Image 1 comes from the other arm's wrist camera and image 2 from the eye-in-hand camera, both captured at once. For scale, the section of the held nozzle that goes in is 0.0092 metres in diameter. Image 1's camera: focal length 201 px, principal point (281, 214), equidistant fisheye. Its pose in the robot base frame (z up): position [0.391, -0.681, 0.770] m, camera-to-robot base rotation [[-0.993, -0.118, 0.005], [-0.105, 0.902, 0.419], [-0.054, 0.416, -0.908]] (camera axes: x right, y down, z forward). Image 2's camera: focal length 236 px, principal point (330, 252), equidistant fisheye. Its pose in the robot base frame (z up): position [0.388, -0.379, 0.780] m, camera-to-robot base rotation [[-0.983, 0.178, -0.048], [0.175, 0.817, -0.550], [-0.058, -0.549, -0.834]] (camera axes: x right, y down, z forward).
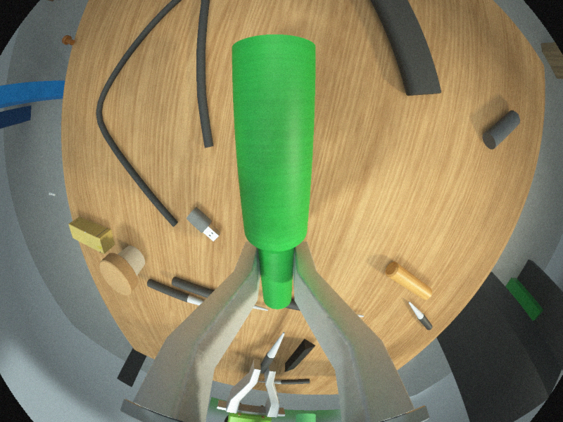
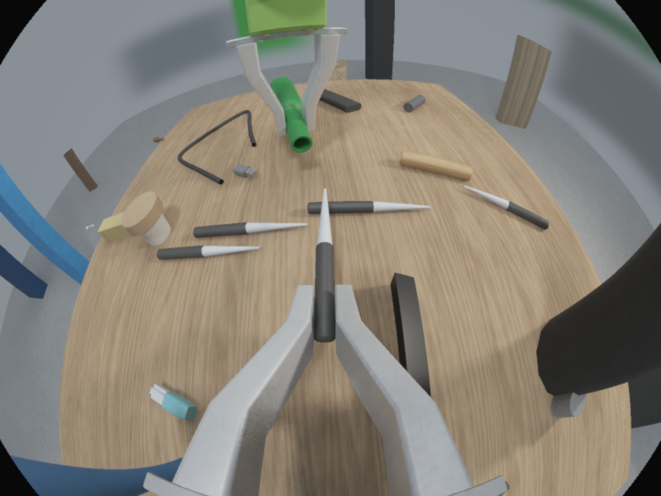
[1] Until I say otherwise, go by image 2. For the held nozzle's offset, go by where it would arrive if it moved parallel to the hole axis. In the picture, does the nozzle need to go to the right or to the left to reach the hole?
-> It needs to go to the left.
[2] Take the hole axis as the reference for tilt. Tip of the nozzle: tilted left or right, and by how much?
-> Right by 13°
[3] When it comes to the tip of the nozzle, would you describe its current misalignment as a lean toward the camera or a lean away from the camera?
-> Away
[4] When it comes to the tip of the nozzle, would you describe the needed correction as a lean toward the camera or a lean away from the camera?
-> Toward
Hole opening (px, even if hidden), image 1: (277, 298)
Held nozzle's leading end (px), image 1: (283, 332)
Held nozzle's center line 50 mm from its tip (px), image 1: (271, 353)
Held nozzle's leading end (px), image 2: (325, 189)
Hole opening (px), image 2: (301, 144)
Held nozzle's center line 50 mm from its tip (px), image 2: (324, 243)
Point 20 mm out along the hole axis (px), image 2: (306, 157)
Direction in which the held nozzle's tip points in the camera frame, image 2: [-0.01, -0.82, 0.57]
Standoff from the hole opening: 60 mm
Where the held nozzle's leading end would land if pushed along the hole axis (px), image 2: (307, 143)
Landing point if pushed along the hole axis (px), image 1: (284, 298)
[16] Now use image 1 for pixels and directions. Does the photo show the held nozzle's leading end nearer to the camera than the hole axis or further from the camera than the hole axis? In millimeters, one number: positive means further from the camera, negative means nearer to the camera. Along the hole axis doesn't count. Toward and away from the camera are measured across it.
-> 0
